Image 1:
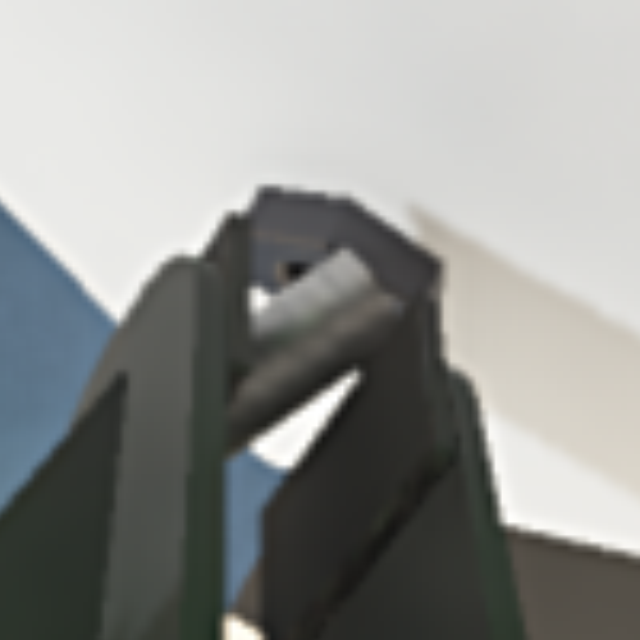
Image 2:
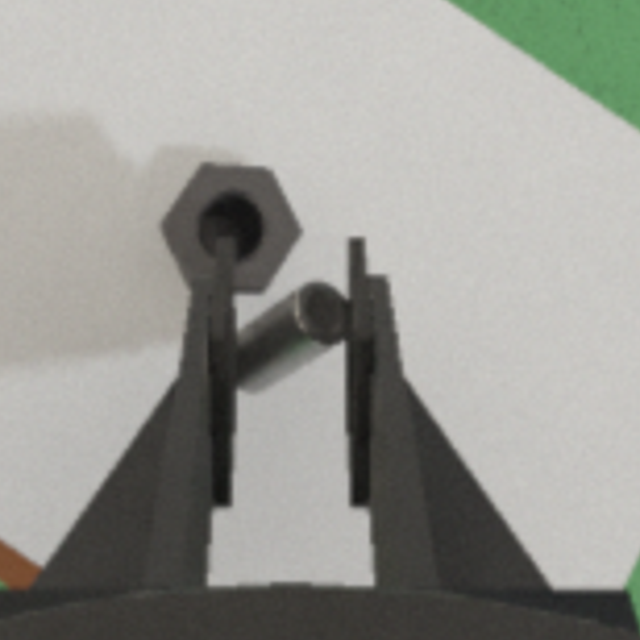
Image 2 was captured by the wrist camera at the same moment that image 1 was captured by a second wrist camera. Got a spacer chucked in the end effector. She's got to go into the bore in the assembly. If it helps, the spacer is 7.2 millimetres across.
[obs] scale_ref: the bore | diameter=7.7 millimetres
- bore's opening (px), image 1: [327, 295]
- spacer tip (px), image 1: [374, 293]
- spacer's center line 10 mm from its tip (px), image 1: [251, 379]
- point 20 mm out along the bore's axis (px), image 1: [203, 527]
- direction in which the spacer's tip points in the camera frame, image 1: [0.82, -0.54, 0.20]
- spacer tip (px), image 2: [248, 362]
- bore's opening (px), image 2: [233, 226]
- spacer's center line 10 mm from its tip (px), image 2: [295, 331]
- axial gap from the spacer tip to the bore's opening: 4.1 mm
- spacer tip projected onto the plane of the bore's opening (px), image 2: [243, 362]
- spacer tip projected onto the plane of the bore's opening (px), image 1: [400, 242]

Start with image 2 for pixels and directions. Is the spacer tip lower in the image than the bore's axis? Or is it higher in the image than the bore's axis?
lower

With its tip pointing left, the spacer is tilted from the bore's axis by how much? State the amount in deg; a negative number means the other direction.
23

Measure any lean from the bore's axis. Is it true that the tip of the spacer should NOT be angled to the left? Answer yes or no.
yes

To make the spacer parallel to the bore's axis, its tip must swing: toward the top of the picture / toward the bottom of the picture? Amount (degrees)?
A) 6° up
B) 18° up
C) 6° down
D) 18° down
B

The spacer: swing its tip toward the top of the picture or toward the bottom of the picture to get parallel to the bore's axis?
up

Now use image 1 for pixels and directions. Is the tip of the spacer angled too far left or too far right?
Too far right

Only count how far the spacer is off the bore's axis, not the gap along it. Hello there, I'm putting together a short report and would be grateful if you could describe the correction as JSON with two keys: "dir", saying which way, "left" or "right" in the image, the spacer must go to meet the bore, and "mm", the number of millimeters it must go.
{"dir": "left", "mm": 2.9}

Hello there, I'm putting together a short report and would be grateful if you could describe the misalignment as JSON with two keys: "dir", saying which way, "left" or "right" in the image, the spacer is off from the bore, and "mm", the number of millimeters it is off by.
{"dir": "right", "mm": 2.9}
